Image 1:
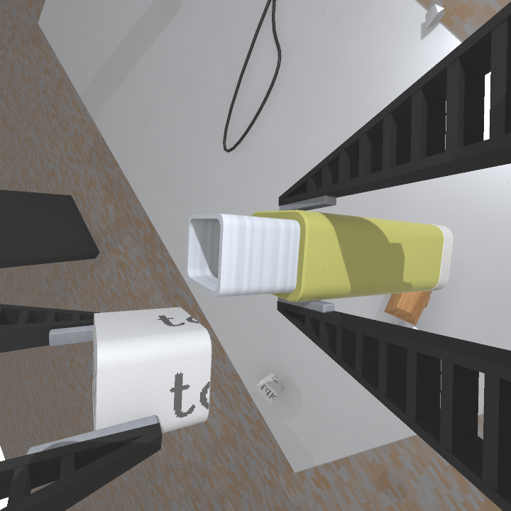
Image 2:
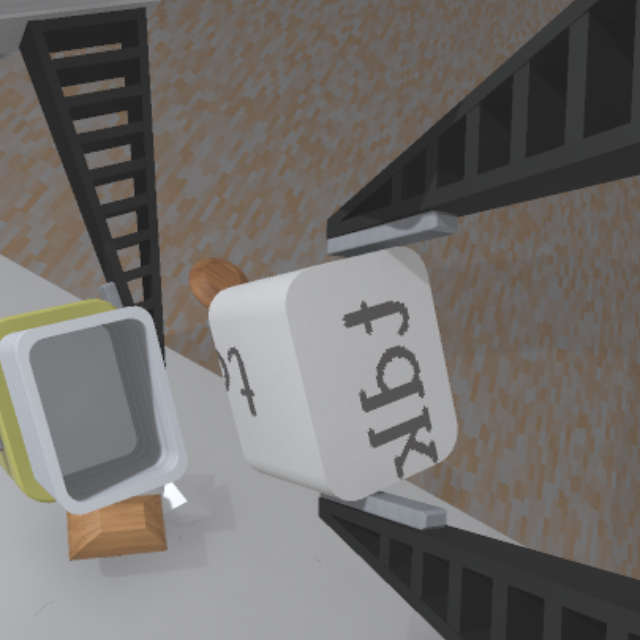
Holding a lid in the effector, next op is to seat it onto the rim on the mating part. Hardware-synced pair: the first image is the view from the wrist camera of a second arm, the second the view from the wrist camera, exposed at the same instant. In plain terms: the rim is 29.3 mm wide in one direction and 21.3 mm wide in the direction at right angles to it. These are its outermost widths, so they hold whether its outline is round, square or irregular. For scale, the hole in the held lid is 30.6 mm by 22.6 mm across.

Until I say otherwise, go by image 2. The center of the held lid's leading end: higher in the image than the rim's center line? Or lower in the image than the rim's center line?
higher
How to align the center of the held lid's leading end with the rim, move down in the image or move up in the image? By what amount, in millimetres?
9.7 mm down
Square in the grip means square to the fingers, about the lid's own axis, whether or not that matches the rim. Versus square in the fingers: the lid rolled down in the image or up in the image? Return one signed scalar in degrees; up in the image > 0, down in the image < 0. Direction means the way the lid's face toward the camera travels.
-17.4
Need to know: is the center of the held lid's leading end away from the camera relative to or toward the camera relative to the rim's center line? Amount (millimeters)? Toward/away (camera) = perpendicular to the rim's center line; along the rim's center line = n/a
30.9 mm away
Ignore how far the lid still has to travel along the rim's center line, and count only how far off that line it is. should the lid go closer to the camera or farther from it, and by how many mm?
closer to the camera, 30.9 mm
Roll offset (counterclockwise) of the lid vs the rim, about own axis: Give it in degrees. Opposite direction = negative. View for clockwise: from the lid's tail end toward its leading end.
1.5
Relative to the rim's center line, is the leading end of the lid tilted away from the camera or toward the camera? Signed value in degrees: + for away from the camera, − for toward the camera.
0.6
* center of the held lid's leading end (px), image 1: (190, 357)
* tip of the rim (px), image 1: (201, 251)
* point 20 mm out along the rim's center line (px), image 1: (126, 250)
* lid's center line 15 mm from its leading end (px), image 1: (138, 365)
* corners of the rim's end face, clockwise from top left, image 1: (188, 214), (224, 213), (219, 299), (185, 278)
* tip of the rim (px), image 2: (108, 409)
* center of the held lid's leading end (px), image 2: (287, 369)
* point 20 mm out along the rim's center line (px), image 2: (150, 420)
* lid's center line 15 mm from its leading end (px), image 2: (336, 371)
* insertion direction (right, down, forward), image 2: [-0.47, -0.05, 0.88]
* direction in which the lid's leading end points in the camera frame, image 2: [-0.46, -0.05, 0.88]
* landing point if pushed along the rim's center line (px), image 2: (284, 369)
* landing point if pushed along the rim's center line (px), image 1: (194, 356)
